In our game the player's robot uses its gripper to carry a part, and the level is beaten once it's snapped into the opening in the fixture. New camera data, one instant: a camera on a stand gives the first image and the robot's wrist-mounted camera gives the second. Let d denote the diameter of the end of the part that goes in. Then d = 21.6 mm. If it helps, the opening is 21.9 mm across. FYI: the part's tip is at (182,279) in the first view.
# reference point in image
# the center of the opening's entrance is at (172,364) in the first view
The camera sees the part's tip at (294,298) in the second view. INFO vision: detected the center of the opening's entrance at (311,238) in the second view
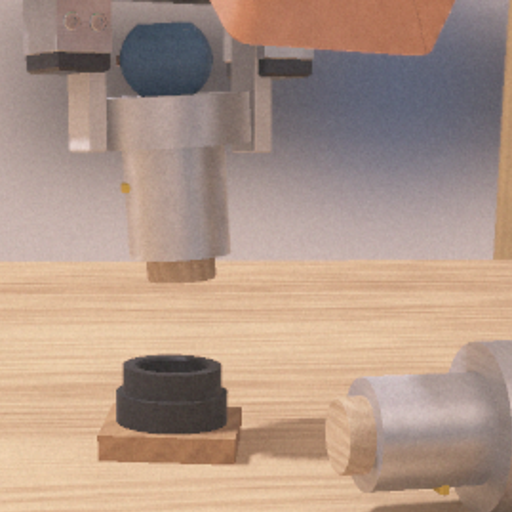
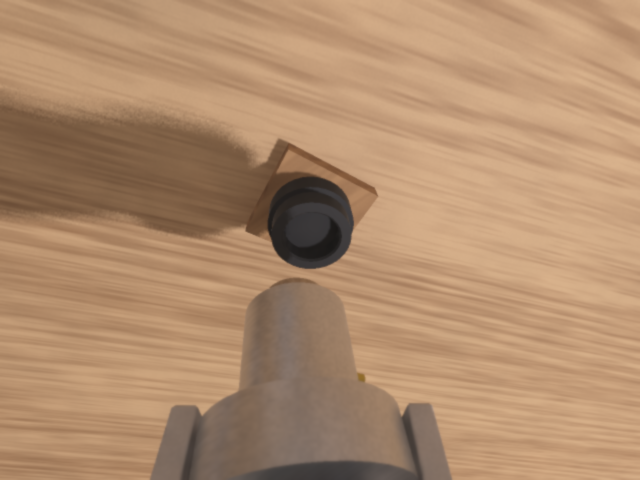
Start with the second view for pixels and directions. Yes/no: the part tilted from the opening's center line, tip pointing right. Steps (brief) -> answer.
Tip at (294,298)
50 mm back along its center line: (303,469)
If it were straight, that would be at (293,463)
The difference has a component of 10.0 px right
At about 4.54 px/mm, that's 10.0 / 4.54 = 2.2 mm
Its tail end leans asin(2.2 / 50) = 3° that way, so its tip points left
Answer: No

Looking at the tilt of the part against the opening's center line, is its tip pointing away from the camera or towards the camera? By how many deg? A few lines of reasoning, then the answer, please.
If it were straight, the part would be seen about 45° from end-on
It's seen about 49° from end-on
Its tail end leans 49 - 45 = 4° away from the camera, so its tip points towards the camera
Answer: Towards, 4 degrees

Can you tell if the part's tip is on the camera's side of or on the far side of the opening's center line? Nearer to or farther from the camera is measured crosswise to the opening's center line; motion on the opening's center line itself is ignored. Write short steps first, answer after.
The second view: tip at (294,298), opening at (311,238)
The first view: tip at (182,279), opening at (172,364)
Let g be the gap along the axis, d the offset away from the second view's camera, and s the offset to the right in the second view
s ≈ -6.6 mm
In the second view it looks 20.2 mm out along the axis: 0.57 g + 0.82 d + 0.04 s = 20.2
In the first view it looks 26.7 mm out along the axis: 0.98 g + 0.19 d - 0.09 s = 26.7
Solving: g = 25.2 mm, d = 7.4 mm
Answer: Far side
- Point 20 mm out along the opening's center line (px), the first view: (172,301)
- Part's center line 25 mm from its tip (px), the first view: (176,198)
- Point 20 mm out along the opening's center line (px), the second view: (313,271)
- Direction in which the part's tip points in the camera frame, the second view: [-0.10, -0.64, 0.77]
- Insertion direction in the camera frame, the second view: [-0.05, -0.57, 0.82]
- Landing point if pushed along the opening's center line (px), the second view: (295,253)
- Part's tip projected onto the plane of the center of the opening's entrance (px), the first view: (181,358)
